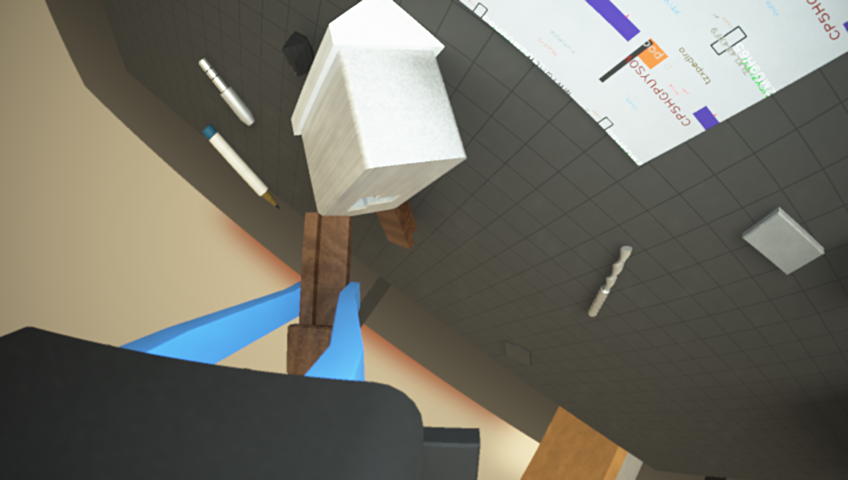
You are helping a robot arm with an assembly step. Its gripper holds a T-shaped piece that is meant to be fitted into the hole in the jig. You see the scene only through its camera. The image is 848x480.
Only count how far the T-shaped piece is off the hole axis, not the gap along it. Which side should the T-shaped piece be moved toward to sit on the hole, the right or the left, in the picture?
right
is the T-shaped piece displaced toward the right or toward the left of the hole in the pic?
toward the left
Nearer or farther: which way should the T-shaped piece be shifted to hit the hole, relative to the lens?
Farther
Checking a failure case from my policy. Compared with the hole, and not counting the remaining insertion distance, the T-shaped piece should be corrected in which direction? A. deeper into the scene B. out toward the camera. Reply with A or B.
A
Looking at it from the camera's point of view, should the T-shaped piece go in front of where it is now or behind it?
behind
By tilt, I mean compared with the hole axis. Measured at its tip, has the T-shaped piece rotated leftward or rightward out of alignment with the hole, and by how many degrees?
Rightward, 16.8°
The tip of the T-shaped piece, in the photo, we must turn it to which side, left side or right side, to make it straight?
left
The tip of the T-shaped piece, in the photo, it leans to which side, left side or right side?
right
